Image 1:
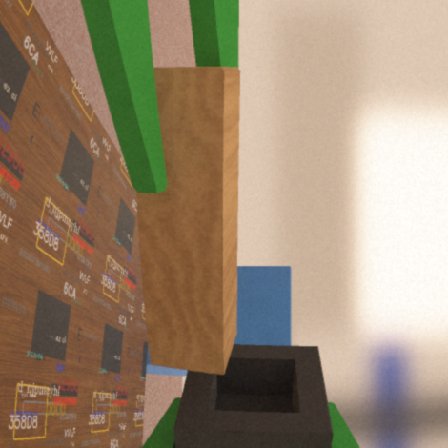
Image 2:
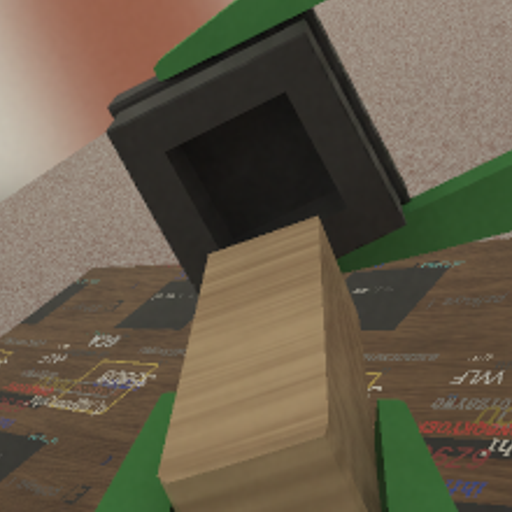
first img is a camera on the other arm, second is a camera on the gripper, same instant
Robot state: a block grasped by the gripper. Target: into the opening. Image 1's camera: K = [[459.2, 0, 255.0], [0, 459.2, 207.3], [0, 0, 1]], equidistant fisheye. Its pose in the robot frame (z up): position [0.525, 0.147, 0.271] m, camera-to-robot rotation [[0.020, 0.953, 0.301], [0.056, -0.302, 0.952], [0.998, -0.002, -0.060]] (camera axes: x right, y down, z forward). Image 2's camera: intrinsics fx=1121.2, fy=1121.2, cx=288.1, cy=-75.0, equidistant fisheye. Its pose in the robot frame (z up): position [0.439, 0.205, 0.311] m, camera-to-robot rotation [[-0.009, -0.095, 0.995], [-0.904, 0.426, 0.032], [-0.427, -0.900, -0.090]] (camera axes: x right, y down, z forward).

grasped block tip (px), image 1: (195, 350)
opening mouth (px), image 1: (255, 383)
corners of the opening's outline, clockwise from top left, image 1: (216, 356), (295, 359), (300, 412), (207, 409)
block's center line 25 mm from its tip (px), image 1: (191, 250)
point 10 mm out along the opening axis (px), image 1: (256, 348)
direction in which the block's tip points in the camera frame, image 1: [-0.02, 0.95, 0.30]
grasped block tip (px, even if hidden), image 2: (284, 284)
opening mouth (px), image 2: (256, 180)
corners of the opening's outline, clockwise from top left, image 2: (164, 151), (285, 91), (348, 208), (228, 265)
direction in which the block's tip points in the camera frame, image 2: [0.01, -0.05, 1.00]
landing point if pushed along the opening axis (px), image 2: (284, 267)
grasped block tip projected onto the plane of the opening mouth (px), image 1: (196, 373)
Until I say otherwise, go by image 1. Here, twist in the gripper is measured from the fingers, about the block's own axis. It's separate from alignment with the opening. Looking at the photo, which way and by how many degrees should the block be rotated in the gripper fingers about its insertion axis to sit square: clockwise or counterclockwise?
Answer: clockwise, 23°
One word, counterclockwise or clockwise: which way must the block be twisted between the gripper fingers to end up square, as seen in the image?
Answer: clockwise
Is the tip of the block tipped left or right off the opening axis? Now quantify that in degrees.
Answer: 0 deg
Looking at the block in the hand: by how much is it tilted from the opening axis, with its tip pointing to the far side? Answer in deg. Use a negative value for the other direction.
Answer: 0
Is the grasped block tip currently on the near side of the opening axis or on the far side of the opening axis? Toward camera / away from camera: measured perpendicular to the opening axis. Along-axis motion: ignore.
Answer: far side
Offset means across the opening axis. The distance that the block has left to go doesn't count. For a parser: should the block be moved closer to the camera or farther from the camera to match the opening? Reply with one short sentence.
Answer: It should be moved closer to the camera.
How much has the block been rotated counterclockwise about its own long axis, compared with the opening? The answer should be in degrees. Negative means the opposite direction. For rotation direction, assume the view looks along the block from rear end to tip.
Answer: -6
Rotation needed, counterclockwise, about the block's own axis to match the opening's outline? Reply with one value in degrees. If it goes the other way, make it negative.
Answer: 6
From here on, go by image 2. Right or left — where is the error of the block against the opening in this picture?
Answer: Right
